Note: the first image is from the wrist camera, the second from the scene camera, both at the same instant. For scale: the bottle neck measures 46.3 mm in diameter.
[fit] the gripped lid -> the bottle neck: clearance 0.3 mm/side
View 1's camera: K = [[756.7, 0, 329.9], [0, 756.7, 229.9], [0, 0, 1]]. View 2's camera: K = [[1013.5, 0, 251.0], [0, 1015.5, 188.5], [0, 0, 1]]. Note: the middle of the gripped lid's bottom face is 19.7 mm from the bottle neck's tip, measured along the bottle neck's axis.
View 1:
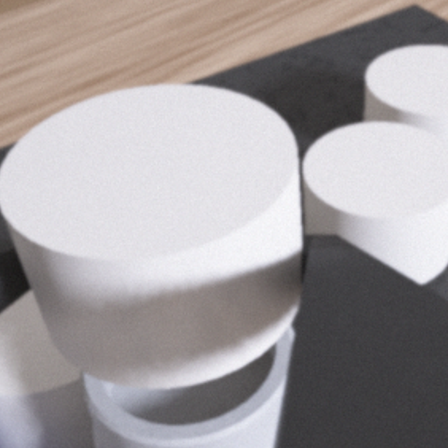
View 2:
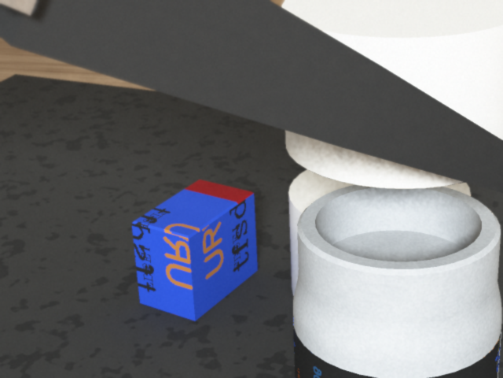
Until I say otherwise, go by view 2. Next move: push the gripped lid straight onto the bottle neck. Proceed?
Yes. It's lined up and straight, so push it straight on.
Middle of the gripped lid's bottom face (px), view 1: (176, 286)
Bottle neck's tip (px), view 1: (189, 350)
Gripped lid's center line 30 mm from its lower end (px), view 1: (151, 164)
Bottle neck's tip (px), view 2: (397, 221)
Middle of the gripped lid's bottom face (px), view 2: (399, 141)
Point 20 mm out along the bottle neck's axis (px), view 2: (399, 140)
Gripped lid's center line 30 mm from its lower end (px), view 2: (402, 8)
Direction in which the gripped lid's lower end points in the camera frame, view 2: [0.04, 0.91, 0.42]
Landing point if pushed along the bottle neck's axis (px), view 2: (398, 221)
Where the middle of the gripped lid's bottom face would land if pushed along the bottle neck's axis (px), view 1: (189, 350)
